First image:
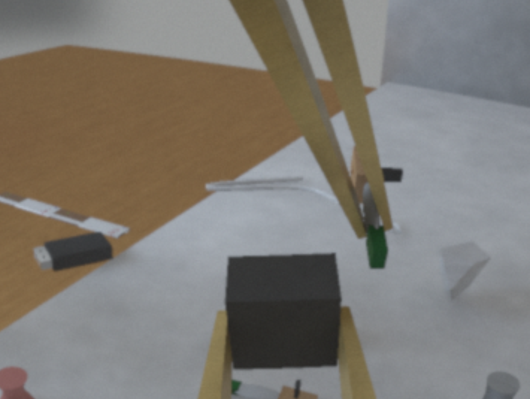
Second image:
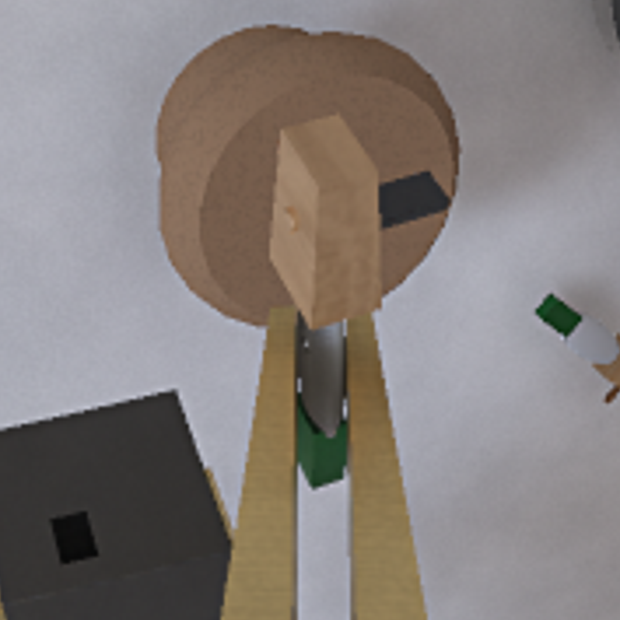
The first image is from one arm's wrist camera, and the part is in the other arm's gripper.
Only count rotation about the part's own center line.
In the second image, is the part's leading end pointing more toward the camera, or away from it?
Away
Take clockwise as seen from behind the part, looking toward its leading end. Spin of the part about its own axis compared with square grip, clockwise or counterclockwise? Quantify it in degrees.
23 deg counterclockwise
